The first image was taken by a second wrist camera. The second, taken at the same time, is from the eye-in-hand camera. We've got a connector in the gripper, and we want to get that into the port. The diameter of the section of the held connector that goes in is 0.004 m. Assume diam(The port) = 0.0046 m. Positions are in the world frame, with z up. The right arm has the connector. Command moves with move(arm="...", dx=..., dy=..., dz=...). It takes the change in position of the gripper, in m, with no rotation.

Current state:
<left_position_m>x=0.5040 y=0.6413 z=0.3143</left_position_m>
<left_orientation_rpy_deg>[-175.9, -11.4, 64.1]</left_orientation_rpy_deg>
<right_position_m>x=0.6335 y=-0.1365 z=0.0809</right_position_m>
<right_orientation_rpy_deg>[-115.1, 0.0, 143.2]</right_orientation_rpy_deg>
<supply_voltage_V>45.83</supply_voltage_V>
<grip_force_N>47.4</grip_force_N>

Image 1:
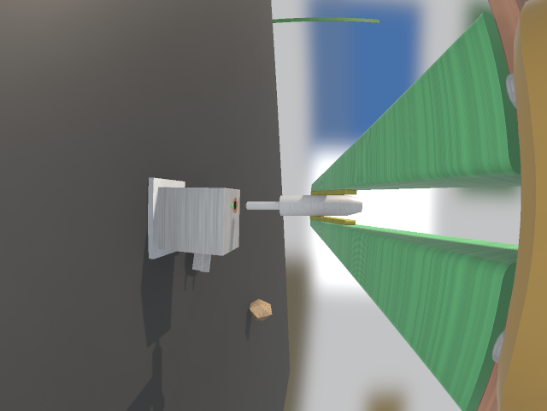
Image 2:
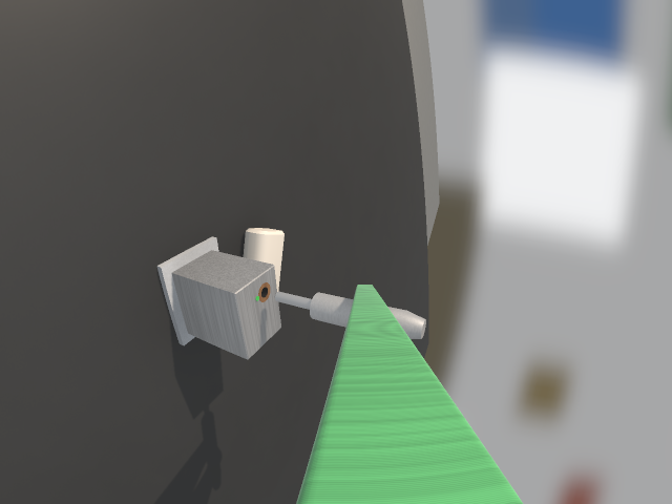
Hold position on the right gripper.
move(arm="right", dx=0.0000, dy=0.0000, dz=0.0000)
